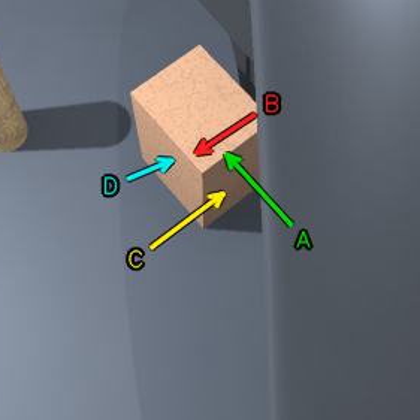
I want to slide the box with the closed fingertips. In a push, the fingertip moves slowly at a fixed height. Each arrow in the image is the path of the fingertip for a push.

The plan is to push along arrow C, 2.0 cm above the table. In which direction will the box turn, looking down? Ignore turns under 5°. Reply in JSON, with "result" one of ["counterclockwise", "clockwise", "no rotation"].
{"result": "counterclockwise"}
